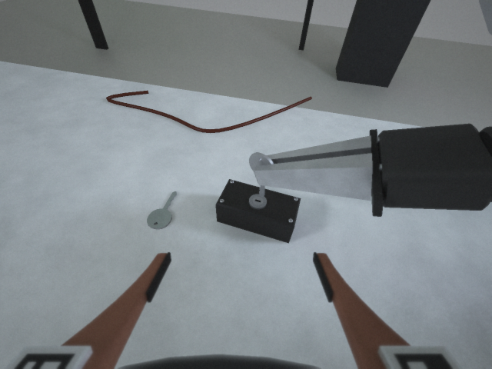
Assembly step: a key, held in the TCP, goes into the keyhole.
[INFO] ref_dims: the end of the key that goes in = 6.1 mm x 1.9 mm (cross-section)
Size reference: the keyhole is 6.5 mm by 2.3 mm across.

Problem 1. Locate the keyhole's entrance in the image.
[257, 200]
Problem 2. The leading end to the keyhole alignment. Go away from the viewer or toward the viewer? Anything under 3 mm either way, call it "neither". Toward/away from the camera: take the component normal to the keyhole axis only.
neither
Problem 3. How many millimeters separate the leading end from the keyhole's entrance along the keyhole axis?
9 mm
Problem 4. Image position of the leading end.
[261, 196]
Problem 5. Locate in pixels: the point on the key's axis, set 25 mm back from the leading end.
[261, 180]
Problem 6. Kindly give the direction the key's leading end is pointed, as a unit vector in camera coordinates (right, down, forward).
[0.03, 0.68, 0.74]
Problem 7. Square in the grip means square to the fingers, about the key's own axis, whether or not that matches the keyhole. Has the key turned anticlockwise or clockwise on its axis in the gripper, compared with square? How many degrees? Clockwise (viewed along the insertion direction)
Unclear from this view: probably between 60° clockwise and 4° clockwise. I'd look again from closer, or from another side.
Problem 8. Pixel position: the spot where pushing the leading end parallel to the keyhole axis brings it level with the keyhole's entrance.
[261, 201]
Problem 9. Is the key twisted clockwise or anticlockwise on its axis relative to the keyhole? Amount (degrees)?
Hard to tell from this view: probably between 57° clockwise and 1° clockwise. I'd look again from closer, or from another side.
